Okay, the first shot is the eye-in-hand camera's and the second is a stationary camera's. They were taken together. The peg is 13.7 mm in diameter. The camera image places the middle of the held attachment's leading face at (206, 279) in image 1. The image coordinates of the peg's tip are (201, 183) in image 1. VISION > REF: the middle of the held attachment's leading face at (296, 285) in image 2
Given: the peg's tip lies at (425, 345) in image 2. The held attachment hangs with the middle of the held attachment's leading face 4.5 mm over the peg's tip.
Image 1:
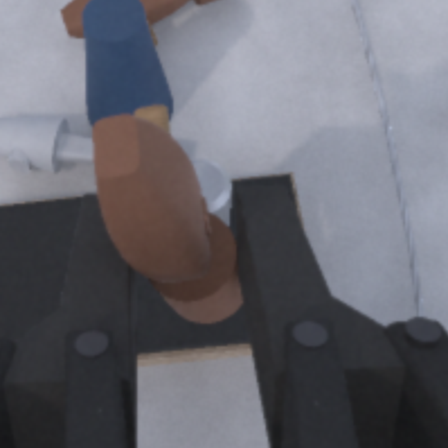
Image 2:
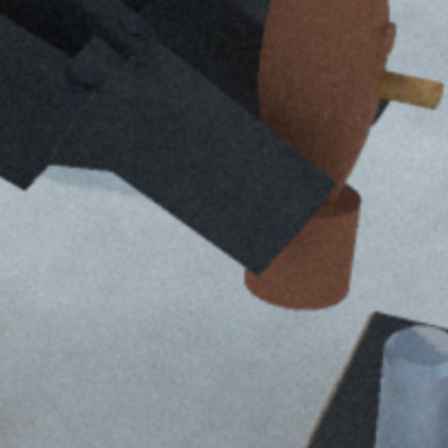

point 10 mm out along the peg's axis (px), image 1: (201, 164)
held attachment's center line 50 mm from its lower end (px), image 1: (143, 186)
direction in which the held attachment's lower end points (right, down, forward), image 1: [0.27, 0.47, 0.84]
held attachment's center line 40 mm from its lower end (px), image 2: (323, 65)
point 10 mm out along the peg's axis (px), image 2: (430, 298)
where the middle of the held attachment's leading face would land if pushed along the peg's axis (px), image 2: (295, 306)
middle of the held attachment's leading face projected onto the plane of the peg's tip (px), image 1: (206, 285)
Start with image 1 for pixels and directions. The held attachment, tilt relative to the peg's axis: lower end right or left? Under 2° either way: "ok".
right
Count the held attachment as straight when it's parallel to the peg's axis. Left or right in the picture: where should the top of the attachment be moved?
Right
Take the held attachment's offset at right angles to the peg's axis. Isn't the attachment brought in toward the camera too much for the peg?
Yes
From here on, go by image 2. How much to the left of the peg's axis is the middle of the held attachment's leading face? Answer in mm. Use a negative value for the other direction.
22.5
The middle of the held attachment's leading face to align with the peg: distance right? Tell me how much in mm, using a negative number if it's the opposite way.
22.5
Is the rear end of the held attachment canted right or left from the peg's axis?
right
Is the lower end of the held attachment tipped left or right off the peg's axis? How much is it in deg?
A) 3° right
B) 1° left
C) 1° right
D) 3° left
D
